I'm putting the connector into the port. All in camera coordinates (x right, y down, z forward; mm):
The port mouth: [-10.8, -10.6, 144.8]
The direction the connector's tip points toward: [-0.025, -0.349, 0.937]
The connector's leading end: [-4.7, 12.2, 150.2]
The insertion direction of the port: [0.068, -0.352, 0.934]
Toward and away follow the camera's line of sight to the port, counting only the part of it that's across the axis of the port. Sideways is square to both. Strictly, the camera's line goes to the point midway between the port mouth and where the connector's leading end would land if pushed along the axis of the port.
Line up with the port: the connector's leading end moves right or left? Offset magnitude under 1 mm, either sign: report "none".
left
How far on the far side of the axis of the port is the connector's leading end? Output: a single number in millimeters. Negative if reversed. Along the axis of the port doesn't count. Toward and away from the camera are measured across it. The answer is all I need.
+20.2
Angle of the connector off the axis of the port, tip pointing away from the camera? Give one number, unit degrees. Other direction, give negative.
+1.9
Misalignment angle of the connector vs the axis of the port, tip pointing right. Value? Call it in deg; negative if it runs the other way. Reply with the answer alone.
-5.0
